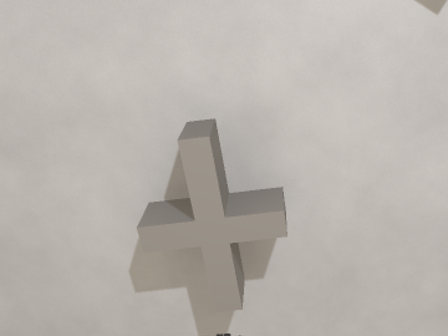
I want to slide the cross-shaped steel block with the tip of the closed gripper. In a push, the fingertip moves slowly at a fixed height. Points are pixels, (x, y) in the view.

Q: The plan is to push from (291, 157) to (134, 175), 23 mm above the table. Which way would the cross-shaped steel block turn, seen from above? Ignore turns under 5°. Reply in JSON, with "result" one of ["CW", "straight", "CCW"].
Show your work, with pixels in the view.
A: In the view, it goes mostly left.
The center of mass is at (215, 218). Projected to the push's height, it's at (214, 223).
The push's line passes above the center of mass.
Pushing left, above the center of mass, turns it counterclockwise.
Answer: {"result": "CCW"}
